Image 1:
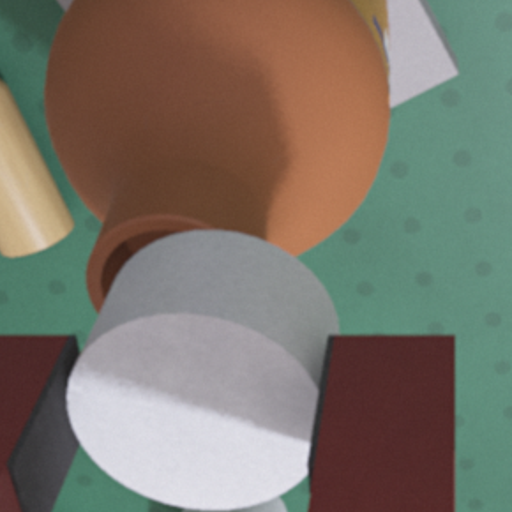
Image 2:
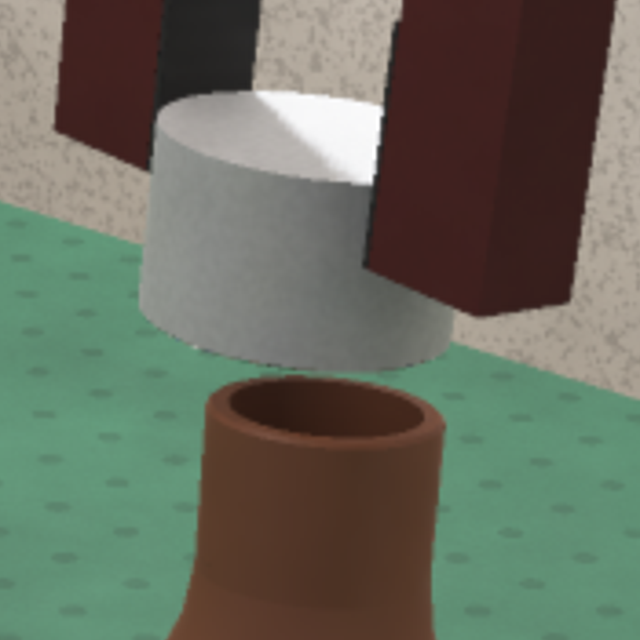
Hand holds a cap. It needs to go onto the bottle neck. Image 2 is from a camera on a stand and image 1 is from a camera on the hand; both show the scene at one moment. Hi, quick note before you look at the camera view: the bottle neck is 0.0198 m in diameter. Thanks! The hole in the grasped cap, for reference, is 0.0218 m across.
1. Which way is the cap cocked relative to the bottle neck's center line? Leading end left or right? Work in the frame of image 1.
right
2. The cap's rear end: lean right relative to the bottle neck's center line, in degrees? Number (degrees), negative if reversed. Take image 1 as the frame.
-3.2
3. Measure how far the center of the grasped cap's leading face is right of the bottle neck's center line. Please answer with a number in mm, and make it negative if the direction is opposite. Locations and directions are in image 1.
6.7
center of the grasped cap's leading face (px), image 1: [224, 327]
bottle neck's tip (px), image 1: [172, 289]
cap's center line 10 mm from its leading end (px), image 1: [208, 382]
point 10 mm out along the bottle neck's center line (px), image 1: [158, 340]
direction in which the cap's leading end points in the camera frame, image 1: [0.00, -0.58, 0.82]
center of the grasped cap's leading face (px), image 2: [295, 321]
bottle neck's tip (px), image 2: [326, 408]
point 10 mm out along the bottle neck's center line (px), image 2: [336, 290]
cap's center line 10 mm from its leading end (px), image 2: [309, 205]
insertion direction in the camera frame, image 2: [-0.09, 0.92, 0.39]
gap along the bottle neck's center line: 5.5 mm
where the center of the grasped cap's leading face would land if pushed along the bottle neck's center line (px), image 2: [290, 385]
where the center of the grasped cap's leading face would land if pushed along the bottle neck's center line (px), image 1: [230, 300]
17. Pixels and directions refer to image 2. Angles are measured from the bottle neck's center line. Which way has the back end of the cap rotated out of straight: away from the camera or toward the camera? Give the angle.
Toward the camera, 2.6°
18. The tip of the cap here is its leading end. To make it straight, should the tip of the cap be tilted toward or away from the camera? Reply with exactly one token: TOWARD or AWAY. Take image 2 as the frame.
TOWARD
